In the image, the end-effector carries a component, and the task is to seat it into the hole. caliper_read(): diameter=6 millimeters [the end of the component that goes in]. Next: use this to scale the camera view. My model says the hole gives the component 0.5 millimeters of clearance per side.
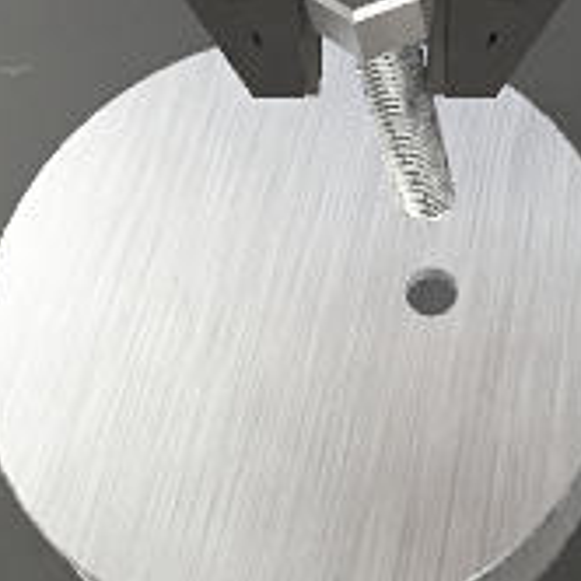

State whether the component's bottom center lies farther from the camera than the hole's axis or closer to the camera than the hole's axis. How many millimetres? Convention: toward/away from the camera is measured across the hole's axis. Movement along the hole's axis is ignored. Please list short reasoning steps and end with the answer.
Bottom at (425, 197), hole at (431, 291)
Gap along the axis ≈ 40.6 mm
Pushed straight in, it lands at (438, 365)
Its miss has a component of 73.9 px closer to the camera
Scale that way ≈ 7.33 px/mm
Offset = 73.9 / 7.33 = 10.1 mm
So: 10.1 mm closer

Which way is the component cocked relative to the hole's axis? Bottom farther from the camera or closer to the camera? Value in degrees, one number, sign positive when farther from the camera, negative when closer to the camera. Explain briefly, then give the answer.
If it were straight, the component would be seen about 31° from end-on
It's seen about 31° from end-on
Its upper end leans 31 - 31 = 0°
So: 0

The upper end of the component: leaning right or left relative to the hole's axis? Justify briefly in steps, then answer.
Bottom at (425, 197)
30 mm back along its center line: (378, 14)
If it were straight, that would be at (411, 9)
The difference has a component of 33.2 px left
At about 12.16 px/mm, that's 33.2 / 12.16 = 2.7 mm
Its upper end leans asin(2.7 / 30) = 5° that way, so its bottom points right
So: Left

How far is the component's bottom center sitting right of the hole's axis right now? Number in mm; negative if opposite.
0.2

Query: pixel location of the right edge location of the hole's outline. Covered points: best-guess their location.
(457, 289)

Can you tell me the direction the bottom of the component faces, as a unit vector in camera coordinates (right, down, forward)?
[0.16, 0.63, 0.76]

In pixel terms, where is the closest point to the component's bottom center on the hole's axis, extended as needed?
(417, 115)
